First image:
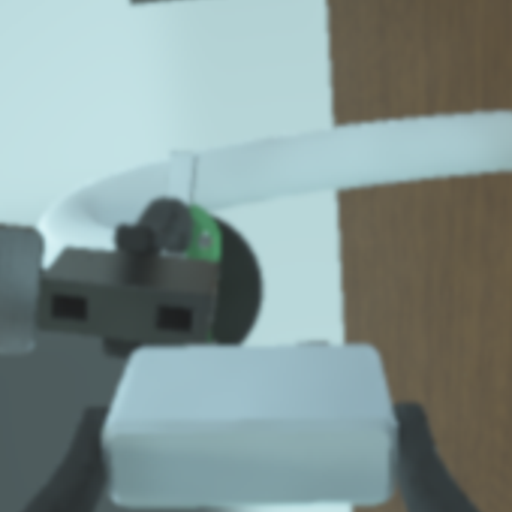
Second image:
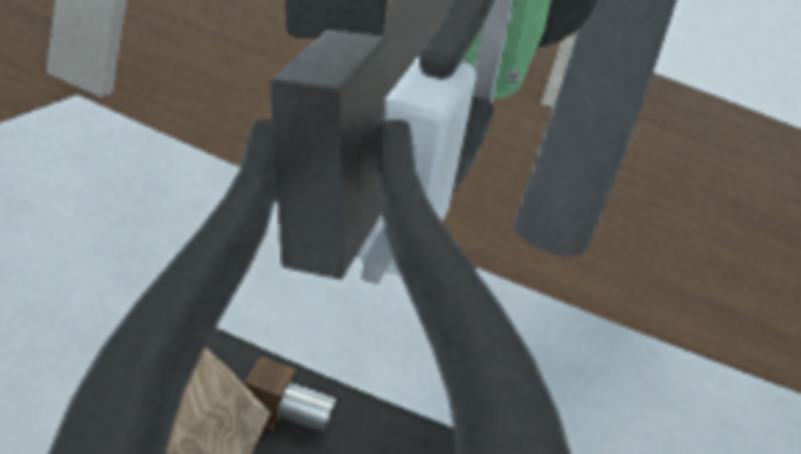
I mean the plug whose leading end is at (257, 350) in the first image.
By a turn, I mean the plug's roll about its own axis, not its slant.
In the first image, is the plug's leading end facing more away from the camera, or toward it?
away
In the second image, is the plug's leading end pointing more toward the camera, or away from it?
toward
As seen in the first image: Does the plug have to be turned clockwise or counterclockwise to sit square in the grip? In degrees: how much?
0 degrees
